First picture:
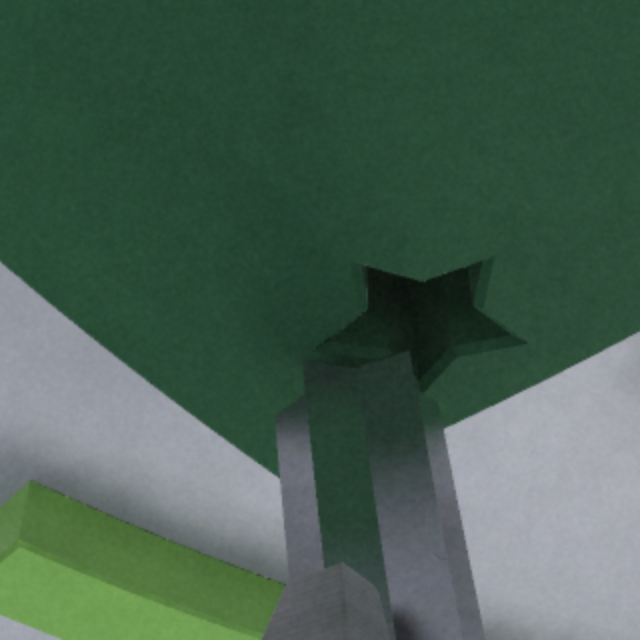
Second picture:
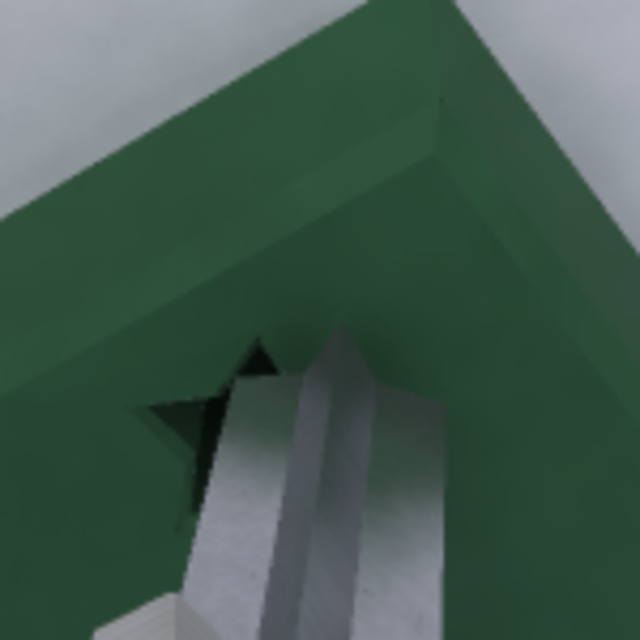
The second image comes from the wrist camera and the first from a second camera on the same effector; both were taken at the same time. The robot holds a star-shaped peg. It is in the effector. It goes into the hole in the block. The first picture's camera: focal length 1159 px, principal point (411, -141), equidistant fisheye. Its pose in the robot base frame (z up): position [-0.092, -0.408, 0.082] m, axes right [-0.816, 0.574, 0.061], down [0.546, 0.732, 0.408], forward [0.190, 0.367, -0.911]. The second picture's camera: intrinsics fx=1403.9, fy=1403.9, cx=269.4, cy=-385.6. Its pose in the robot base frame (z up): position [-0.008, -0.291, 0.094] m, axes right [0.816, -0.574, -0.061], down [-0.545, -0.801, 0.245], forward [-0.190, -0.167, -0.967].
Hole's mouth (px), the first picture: (421, 325)
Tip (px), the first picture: (355, 386)
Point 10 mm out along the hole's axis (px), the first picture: (430, 423)
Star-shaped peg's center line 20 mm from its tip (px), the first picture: (388, 612)
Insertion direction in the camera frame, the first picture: [-0.06, -0.41, 0.91]
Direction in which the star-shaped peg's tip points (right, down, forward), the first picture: [-0.14, -0.51, 0.85]
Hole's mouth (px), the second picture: (257, 451)
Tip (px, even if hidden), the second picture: (340, 413)
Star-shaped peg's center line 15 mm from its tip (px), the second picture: (313, 610)
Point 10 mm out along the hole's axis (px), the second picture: (246, 591)
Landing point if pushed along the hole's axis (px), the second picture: (340, 390)
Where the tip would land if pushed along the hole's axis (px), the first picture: (354, 369)
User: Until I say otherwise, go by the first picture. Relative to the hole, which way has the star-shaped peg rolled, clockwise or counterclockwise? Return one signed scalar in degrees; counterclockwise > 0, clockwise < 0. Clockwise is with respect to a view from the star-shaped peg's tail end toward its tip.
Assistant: 0
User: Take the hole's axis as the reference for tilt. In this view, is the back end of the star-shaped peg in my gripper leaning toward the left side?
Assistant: No
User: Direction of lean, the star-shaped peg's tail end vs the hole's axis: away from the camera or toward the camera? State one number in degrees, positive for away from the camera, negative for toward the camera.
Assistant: 7
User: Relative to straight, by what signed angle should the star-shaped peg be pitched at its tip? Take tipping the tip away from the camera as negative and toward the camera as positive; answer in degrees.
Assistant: -7°
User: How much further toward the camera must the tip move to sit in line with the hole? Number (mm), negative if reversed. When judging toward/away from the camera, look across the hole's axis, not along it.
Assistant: 4.9
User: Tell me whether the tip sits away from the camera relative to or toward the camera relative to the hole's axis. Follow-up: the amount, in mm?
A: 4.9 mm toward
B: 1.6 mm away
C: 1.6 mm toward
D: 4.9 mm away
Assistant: D
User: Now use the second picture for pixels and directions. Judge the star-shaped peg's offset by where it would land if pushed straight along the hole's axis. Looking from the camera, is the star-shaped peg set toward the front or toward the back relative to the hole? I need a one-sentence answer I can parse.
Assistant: It is set toward the front.
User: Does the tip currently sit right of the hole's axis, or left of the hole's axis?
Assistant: Right
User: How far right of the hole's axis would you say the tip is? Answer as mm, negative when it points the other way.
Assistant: 5.1
